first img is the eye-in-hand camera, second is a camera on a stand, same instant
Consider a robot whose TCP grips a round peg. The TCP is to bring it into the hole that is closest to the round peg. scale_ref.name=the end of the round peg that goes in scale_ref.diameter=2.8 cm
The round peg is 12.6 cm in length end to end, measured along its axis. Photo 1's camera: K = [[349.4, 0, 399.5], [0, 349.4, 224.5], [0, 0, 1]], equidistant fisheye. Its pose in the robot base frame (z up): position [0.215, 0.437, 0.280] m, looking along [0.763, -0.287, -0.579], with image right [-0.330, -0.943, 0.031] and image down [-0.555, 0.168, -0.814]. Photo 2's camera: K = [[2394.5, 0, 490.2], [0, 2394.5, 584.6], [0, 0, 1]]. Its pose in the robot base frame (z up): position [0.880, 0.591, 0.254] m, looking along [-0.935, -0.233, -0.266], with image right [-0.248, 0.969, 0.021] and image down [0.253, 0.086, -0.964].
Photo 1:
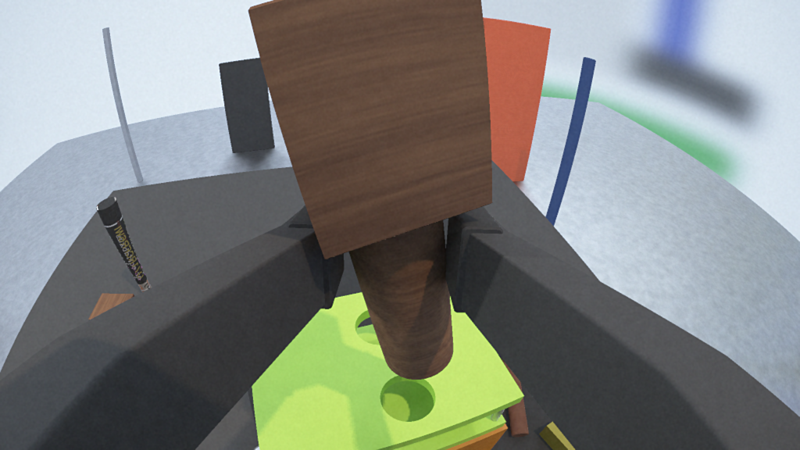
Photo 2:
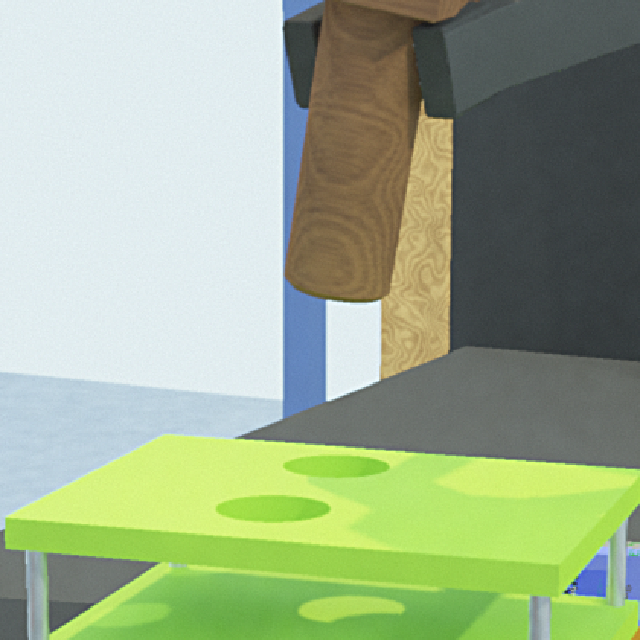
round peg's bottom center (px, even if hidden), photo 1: [419, 352]
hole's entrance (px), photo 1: [407, 397]
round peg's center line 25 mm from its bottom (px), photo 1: [411, 314]
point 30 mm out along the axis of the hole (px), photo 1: [411, 367]
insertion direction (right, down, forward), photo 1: [-0.03, 0.81, 0.58]
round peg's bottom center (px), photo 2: [335, 290]
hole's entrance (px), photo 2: [336, 466]
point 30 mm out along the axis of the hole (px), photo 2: [337, 353]
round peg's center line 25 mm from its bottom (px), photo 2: [350, 196]
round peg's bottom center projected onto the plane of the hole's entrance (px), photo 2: [335, 463]
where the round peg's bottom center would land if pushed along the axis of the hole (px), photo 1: [412, 401]
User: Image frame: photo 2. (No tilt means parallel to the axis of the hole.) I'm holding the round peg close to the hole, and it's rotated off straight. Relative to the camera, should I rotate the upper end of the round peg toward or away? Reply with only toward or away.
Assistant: away
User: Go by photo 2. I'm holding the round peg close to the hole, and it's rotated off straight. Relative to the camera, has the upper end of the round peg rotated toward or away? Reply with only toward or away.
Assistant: toward
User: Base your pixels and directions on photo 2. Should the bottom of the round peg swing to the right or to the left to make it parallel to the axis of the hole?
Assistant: right
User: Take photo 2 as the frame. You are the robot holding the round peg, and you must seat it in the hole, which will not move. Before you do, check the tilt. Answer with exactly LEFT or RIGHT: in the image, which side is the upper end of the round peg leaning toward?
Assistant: RIGHT
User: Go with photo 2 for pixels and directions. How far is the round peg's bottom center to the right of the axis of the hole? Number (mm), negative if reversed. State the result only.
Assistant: -0.4
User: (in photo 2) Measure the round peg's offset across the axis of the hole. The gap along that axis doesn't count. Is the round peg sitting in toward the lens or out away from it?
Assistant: out
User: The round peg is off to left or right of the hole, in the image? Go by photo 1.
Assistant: Right
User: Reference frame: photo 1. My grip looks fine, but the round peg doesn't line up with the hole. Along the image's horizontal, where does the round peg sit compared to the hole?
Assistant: To the right of it.
